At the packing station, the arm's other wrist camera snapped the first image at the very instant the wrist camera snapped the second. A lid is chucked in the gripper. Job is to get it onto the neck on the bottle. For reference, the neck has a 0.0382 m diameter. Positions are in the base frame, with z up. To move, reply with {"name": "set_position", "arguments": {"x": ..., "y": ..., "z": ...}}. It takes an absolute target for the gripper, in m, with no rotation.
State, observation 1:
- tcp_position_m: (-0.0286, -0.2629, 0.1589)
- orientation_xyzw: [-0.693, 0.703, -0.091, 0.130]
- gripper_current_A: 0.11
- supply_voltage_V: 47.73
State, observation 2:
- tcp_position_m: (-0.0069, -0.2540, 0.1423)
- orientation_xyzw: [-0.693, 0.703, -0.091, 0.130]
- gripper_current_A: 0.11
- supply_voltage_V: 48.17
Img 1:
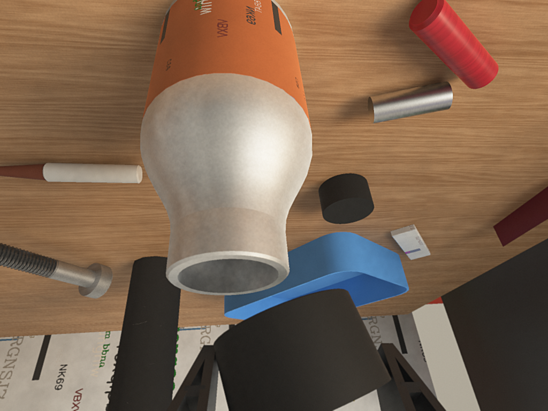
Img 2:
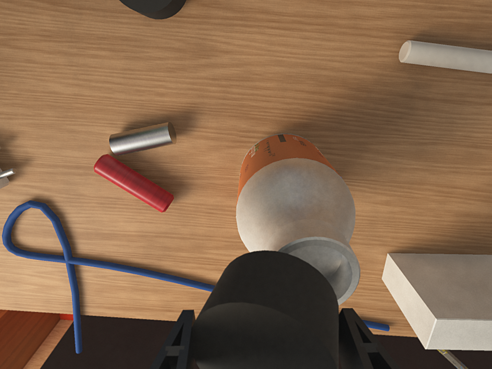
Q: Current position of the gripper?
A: (-0.0069, -0.2540, 0.1423)

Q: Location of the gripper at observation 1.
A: (-0.0286, -0.2629, 0.1589)
